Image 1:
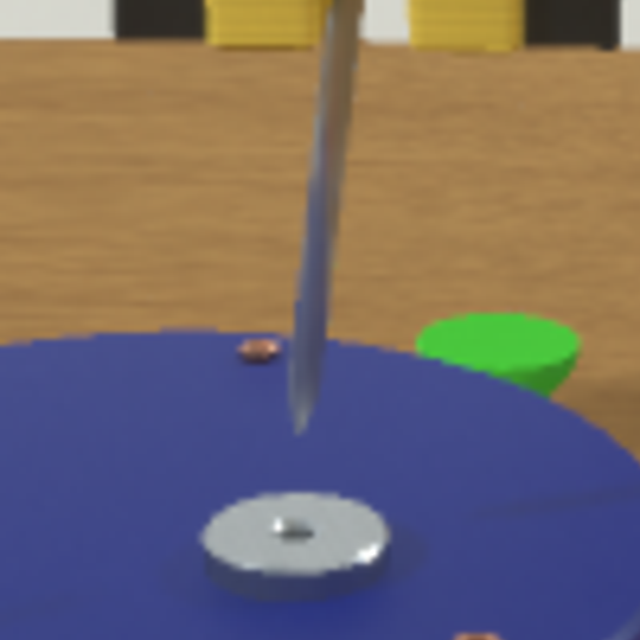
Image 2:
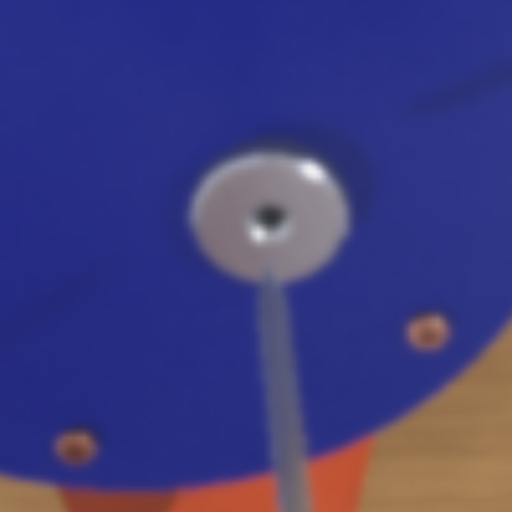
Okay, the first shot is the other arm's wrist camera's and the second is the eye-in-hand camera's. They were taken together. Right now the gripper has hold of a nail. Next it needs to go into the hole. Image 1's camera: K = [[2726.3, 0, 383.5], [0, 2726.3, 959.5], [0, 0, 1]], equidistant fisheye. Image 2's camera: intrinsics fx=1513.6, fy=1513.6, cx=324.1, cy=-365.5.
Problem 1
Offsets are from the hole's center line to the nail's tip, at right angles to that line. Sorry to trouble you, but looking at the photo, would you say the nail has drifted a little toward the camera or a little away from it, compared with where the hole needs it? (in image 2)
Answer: toward
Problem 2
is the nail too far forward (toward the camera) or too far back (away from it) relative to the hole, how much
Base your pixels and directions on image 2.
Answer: too far forward, 2 mm
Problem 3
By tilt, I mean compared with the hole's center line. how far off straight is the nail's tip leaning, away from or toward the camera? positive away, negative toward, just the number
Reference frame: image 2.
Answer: -10°
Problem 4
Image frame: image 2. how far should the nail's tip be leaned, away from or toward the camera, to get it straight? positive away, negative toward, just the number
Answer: +10°
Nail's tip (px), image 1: x=299, y=434
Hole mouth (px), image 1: x=295, y=529
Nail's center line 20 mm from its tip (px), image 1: x=321, y=222
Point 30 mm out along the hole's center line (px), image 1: x=288, y=181
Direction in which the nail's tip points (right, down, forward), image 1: [-0.11, 0.71, 0.70]
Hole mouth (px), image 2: x=269, y=222
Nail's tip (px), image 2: x=267, y=263
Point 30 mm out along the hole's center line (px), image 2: x=254, y=479
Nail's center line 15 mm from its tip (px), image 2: x=284, y=411
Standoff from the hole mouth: 8 mm
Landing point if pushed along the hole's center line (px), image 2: x=270, y=207
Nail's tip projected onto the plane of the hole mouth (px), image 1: x=300, y=520
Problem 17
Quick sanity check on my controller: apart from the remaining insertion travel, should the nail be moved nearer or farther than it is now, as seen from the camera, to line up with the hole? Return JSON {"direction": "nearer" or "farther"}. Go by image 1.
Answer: {"direction": "nearer"}
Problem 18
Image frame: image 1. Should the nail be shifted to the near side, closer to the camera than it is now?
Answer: Yes
